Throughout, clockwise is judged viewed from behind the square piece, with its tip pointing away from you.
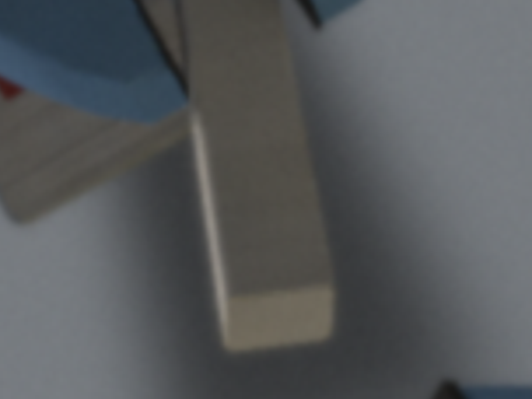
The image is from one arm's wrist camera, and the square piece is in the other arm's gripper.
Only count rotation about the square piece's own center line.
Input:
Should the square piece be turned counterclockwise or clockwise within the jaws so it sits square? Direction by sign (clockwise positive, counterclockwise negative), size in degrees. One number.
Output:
+17
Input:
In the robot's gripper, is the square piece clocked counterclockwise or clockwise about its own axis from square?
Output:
counterclockwise
